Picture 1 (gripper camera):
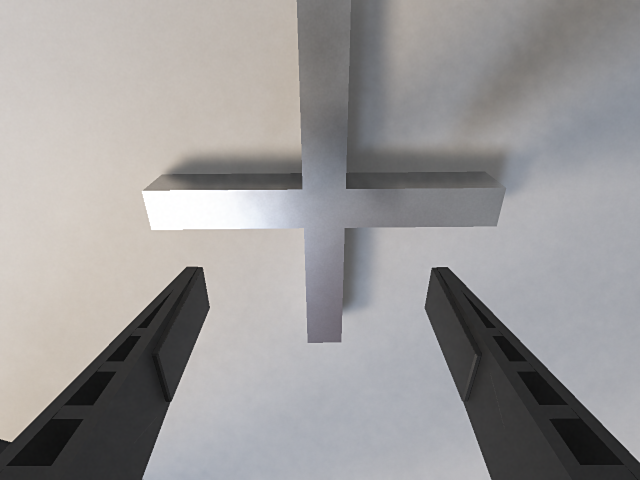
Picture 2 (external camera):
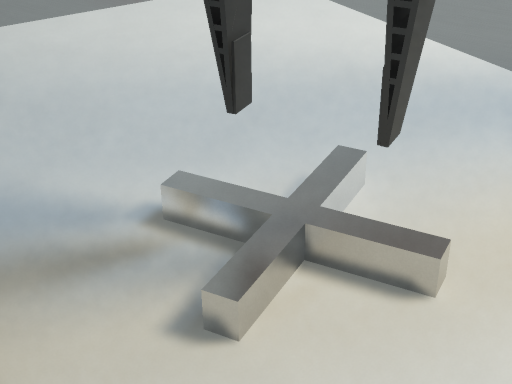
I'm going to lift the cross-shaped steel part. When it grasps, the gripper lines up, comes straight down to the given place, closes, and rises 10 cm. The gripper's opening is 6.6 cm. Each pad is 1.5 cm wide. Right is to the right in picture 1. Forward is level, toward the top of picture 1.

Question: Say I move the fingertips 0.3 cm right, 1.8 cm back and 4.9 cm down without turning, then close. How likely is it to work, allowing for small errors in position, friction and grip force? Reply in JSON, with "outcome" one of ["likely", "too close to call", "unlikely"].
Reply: {"outcome": "likely"}
